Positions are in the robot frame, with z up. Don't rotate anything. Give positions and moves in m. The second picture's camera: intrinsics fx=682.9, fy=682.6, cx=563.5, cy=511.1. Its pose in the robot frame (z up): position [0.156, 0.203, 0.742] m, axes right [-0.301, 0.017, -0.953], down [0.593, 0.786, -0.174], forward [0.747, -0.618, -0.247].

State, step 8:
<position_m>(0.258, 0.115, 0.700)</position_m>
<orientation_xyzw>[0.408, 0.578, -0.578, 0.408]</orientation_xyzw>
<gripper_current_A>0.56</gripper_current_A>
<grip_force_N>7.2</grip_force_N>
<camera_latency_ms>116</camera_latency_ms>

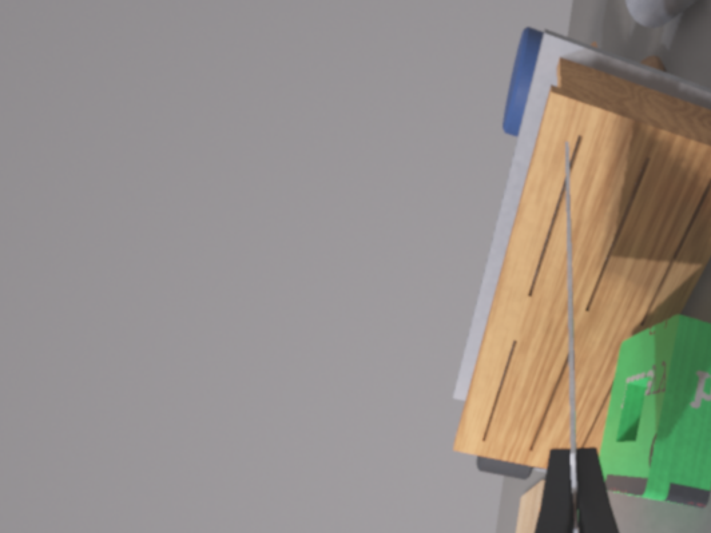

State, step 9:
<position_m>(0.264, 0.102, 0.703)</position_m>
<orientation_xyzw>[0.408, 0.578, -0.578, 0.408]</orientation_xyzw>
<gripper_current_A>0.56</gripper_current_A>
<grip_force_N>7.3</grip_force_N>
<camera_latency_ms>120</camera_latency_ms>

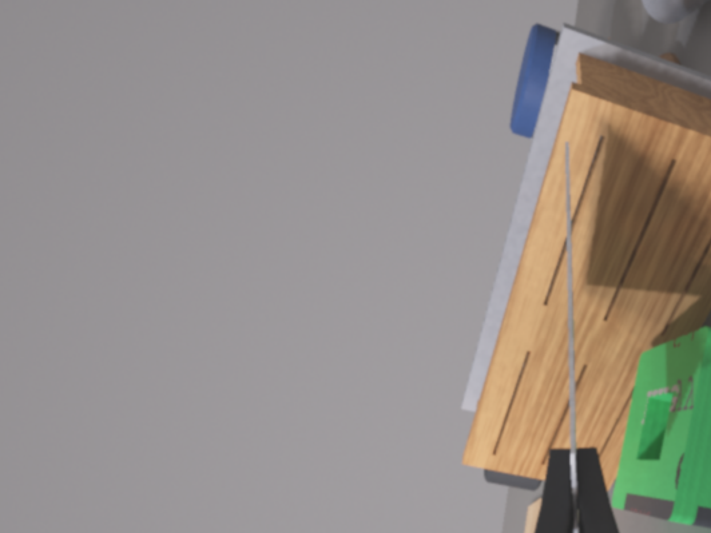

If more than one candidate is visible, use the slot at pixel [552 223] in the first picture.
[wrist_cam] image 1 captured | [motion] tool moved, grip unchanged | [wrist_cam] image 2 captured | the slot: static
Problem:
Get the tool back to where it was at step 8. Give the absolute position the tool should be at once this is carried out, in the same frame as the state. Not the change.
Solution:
(0.258, 0.115, 0.700)
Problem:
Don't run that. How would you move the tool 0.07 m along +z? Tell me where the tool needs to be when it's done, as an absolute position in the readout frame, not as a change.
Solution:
(0.264, 0.102, 0.773)
